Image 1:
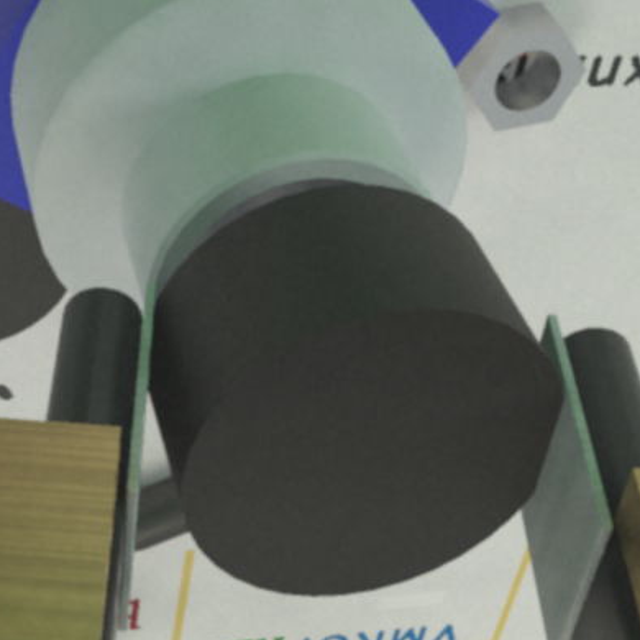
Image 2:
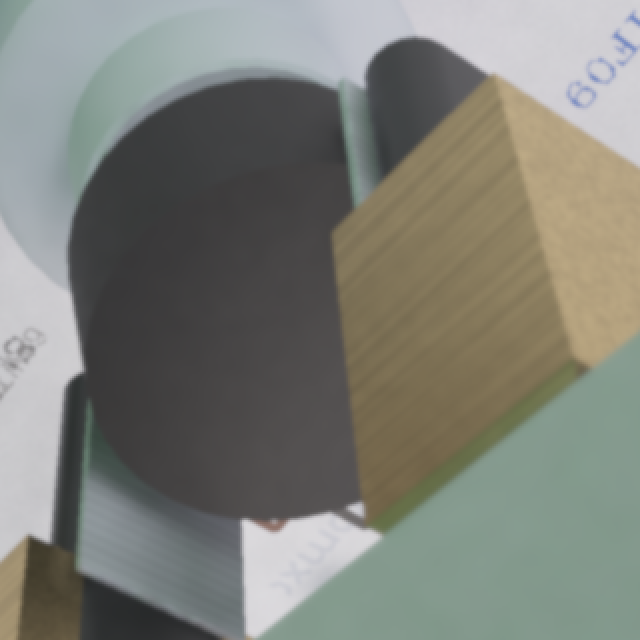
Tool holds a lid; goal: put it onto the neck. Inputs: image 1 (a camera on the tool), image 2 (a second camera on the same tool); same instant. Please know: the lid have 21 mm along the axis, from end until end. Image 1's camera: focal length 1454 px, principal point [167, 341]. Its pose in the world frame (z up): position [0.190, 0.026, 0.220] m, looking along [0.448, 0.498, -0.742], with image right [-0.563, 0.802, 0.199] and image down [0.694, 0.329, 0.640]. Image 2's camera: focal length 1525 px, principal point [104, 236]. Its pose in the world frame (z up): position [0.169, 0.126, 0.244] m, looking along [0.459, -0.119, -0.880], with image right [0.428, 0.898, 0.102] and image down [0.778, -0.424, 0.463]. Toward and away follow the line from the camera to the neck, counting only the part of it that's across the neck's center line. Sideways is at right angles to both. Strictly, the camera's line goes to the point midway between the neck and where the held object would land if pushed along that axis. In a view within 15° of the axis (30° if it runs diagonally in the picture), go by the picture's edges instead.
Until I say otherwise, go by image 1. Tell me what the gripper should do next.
It's lined up and straight, so slide it straight on.
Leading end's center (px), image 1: [318, 333]
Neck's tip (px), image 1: [300, 284]
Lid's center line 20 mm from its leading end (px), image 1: [372, 457]
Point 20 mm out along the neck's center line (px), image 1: [350, 399]
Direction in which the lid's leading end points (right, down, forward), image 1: [-0.20, -0.64, 0.74]
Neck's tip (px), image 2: [239, 211]
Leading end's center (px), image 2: [252, 250]
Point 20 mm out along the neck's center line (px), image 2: [275, 299]
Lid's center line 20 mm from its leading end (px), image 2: [290, 347]
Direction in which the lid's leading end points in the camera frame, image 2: [-0.10, -0.46, 0.88]
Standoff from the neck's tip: 8.8 mm
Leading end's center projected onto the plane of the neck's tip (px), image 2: [237, 213]
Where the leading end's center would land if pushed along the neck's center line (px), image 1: [297, 285]
